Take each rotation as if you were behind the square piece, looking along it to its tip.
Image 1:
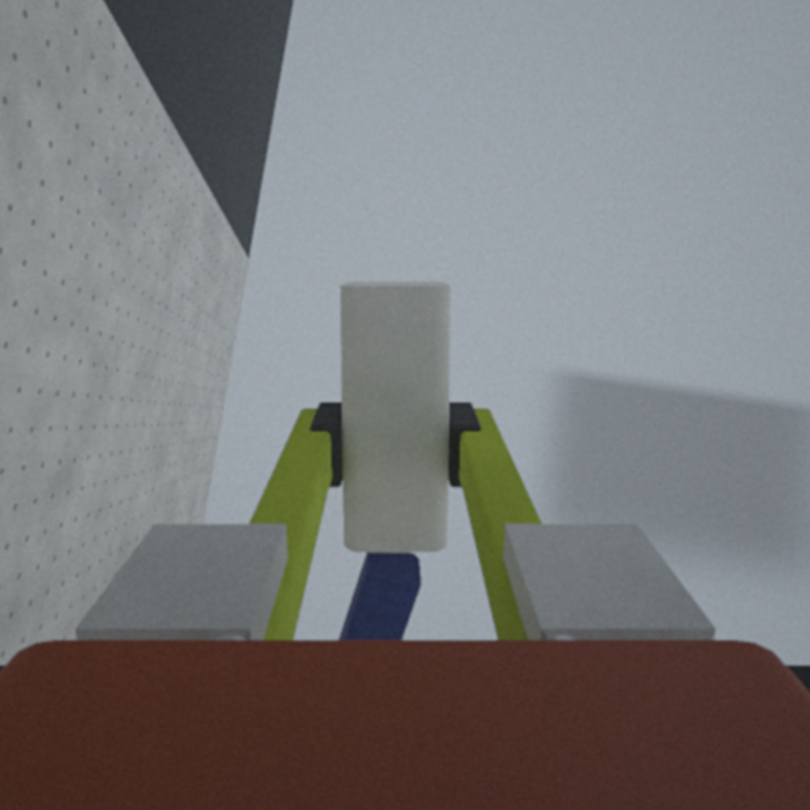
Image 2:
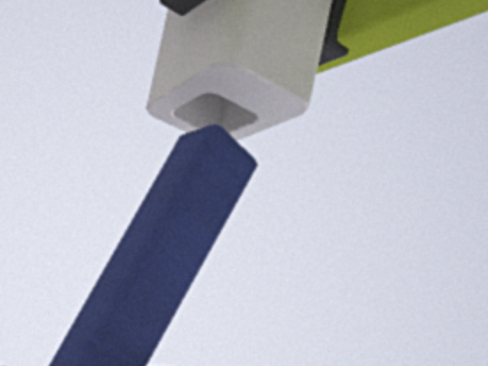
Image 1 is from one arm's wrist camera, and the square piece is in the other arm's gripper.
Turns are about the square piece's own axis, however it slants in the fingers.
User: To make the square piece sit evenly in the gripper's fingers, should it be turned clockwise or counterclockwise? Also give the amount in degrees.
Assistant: Counterclockwise, 27 deg
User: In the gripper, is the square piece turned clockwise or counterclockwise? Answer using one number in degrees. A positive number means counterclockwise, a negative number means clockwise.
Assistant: -27
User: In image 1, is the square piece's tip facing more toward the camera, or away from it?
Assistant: Toward
